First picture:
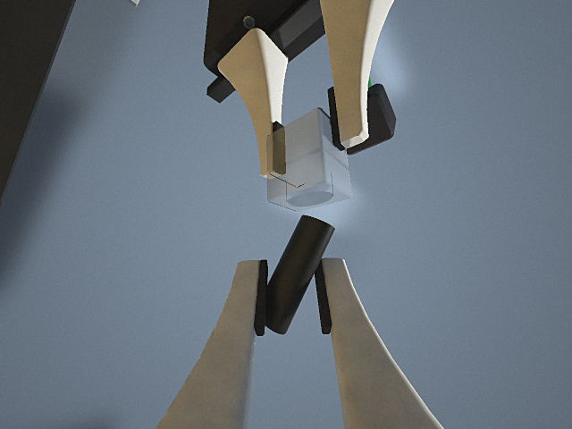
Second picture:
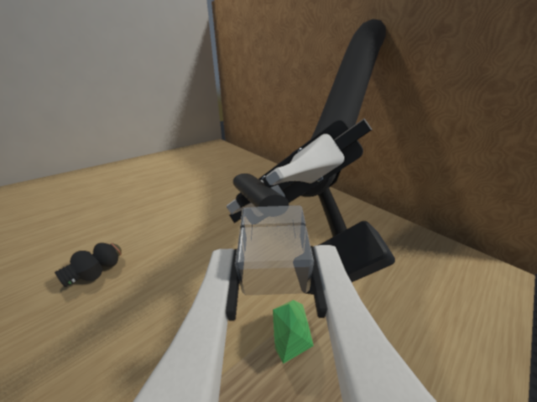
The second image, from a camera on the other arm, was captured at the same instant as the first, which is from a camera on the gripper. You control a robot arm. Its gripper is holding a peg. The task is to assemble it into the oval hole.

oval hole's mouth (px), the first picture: (309, 199)
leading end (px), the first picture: (317, 222)
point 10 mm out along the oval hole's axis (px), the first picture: (311, 232)
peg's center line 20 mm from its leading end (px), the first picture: (287, 283)
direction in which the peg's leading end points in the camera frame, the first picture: [0.45, -0.89, 0.12]
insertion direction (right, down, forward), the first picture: [-0.03, -0.96, 0.28]
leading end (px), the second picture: (274, 206)
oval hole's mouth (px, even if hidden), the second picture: (272, 222)
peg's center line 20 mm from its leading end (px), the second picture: (254, 189)
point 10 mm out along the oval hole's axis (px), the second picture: (271, 205)
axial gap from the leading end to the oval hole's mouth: 7 mm
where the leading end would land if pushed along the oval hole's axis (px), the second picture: (275, 217)
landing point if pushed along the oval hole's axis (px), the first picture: (316, 200)

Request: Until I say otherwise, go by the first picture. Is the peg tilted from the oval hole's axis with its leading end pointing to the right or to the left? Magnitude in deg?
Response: right, 29°

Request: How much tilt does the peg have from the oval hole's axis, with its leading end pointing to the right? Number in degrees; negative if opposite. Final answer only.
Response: +29

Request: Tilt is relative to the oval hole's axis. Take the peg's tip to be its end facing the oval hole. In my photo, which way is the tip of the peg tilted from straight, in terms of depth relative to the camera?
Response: Toward the camera

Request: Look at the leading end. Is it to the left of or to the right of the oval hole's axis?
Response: right

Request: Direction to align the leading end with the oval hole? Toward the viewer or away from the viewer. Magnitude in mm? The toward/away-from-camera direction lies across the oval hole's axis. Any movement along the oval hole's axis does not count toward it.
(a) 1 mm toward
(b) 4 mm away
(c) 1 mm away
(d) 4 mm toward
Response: a

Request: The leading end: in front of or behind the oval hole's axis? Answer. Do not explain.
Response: behind

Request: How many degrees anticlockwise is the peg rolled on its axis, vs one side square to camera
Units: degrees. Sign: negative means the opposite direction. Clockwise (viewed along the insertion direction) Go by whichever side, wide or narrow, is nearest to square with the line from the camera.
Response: -31

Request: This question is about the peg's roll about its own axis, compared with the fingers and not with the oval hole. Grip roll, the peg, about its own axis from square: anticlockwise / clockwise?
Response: clockwise

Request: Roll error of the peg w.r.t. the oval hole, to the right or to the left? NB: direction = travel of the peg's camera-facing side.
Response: left
